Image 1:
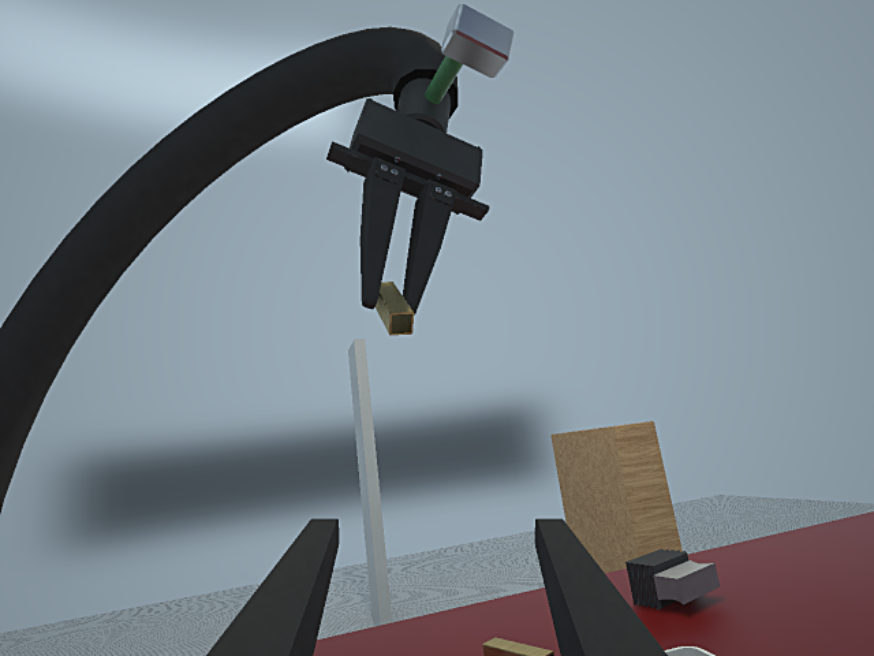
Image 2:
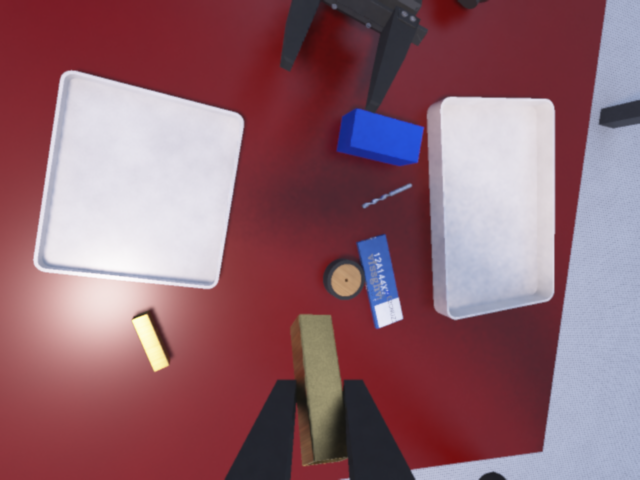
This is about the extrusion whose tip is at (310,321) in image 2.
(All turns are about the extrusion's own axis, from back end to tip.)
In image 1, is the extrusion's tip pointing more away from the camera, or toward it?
toward
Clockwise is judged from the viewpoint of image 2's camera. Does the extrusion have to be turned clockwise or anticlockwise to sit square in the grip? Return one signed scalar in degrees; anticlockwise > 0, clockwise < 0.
18
